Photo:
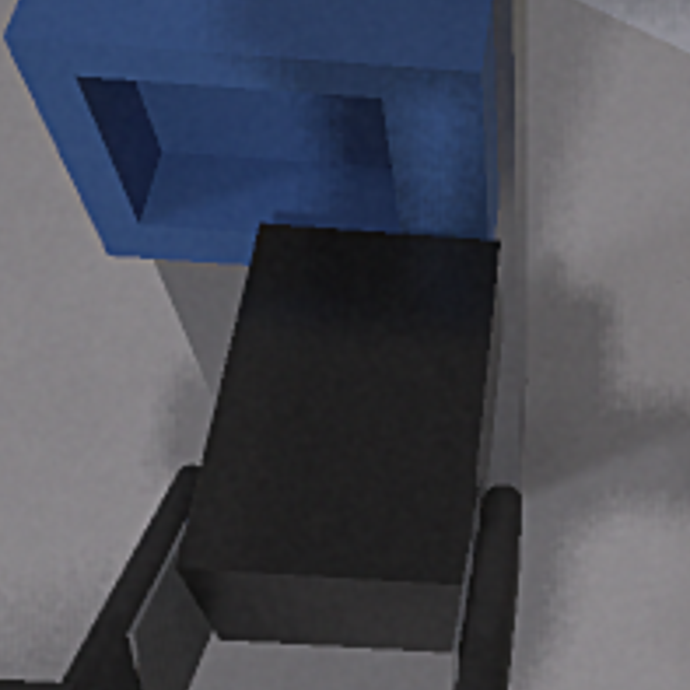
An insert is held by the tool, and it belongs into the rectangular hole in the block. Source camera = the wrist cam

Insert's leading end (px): (388,283)
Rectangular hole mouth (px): (251,166)
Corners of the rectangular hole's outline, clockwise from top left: (75,75), (382,98), (402,242), (139,225)
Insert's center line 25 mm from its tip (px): (367,411)
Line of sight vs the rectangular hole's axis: 49°
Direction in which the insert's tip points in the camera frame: [0.03, -0.86, 0.50]
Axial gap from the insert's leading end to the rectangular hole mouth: 3.2 mm
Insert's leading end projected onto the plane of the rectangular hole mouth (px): (391,268)
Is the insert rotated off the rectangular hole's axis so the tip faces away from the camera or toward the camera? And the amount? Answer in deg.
0°
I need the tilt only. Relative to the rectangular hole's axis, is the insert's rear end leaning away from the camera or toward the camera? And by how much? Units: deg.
0°
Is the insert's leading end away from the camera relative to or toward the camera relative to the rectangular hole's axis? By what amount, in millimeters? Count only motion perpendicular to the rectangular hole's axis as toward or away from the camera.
16.5 mm away
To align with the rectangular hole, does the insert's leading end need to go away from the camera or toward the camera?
Toward
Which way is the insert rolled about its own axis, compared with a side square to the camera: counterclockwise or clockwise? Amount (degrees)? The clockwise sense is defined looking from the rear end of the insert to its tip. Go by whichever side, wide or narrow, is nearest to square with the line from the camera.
11° counterclockwise
